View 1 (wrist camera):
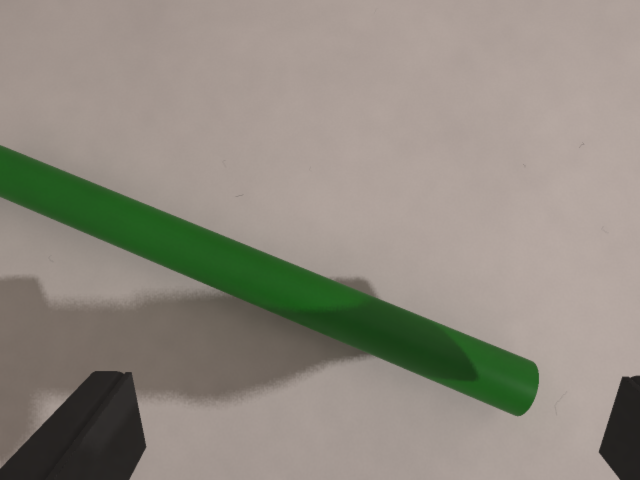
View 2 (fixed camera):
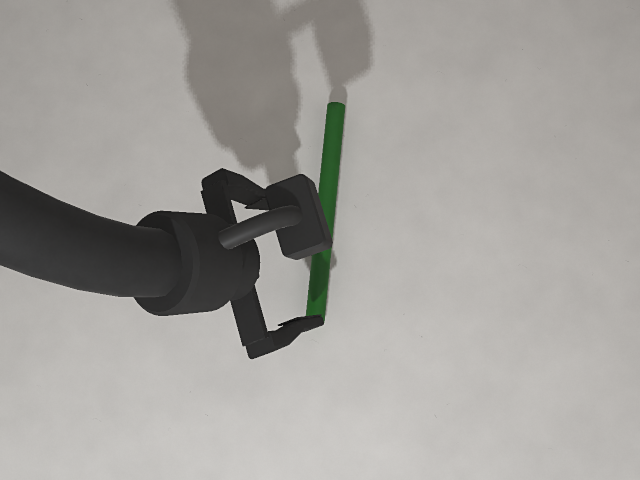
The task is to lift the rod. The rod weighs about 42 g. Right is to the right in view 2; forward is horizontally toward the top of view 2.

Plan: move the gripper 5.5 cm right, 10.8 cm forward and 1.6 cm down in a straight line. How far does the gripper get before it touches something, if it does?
All the way
